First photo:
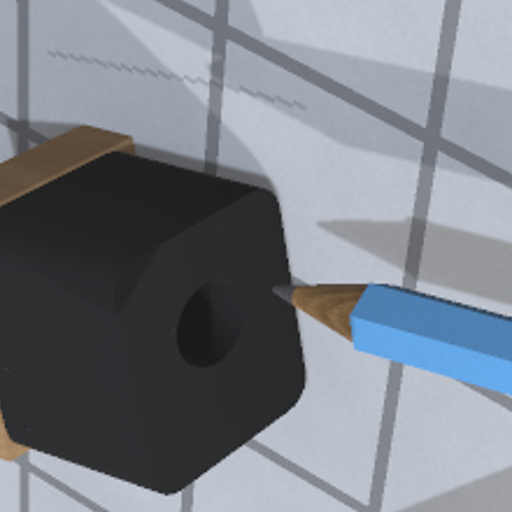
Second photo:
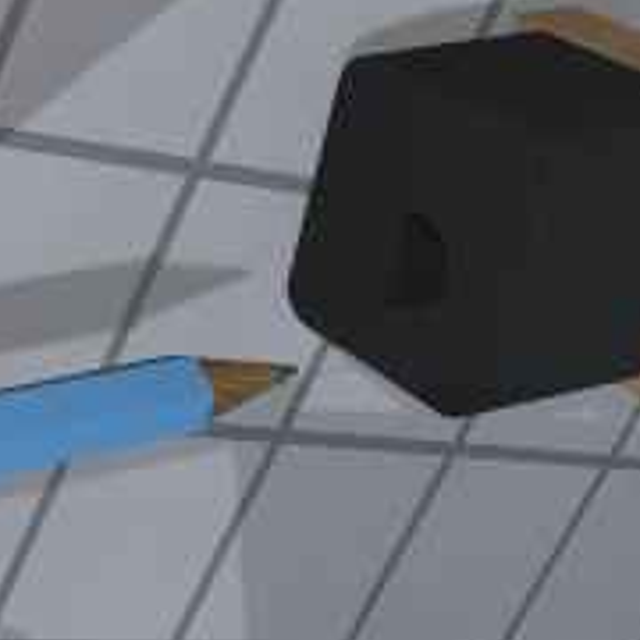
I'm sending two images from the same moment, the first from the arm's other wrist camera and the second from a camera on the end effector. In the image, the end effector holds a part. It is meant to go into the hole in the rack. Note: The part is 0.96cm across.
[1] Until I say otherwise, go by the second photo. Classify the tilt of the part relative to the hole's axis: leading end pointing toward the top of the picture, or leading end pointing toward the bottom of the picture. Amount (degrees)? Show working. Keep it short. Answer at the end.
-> Leading end at (295, 369)
30 mm back along its center line: (75, 415)
If it were straight, that would be at (75, 415)
The difference has a component of 0.0 px toward the top of the picture
At about 9.32 px/mm, that's 0.0 / 9.32 = 0.0 mm
Its rear end leans asin(0.0 / 30) = 0° that way
Final answer: 0°
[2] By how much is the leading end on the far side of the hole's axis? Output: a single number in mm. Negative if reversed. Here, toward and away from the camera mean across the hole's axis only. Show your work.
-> The second photo: leading end at (295, 369), hole at (404, 259)
The first photo: leading end at (275, 288), hole at (211, 323)
Let g be the gap along the axis, d the offset away from the second photo's camera, and s the offset downward in the second photo
s ≈ 9.8 mm
In the second photo it looks 13.5 mm out along the axis: 0.71 g + 0.7 d - 0.02 s = 13.5
In the first photo it looks -6.4 mm across the axis (down is positive): -0.98 d - 0.22 s = -6.4
Solving: g = 15.0 mm, d = 4.3 mm
Final answer: 4.3
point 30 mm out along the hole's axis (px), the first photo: (393, 377)
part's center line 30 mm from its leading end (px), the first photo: (471, 344)
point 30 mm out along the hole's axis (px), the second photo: (191, 300)
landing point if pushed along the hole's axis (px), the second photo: (397, 348)
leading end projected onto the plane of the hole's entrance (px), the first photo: (185, 263)
